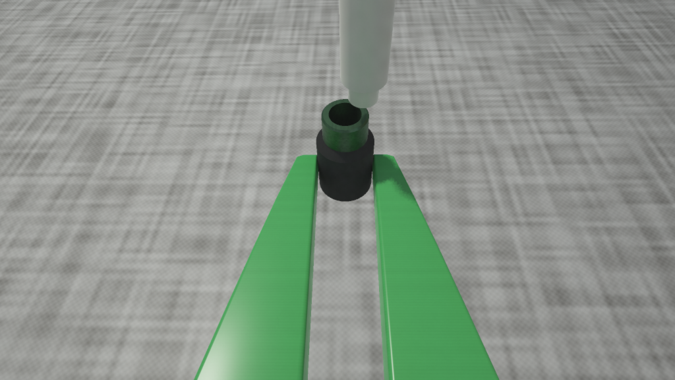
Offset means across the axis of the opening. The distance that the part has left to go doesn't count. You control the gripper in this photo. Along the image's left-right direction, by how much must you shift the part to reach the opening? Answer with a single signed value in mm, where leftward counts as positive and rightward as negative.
+3.5 mm
